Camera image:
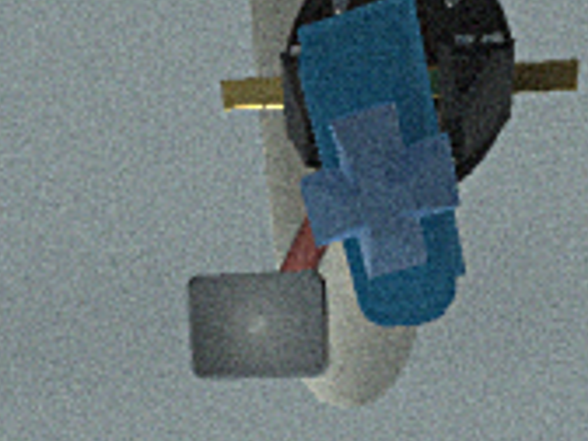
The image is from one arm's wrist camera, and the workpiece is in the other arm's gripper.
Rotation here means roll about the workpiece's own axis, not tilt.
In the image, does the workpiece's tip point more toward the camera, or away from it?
toward
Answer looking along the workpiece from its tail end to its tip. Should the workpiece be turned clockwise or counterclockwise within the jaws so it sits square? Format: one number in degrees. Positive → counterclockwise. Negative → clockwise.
13
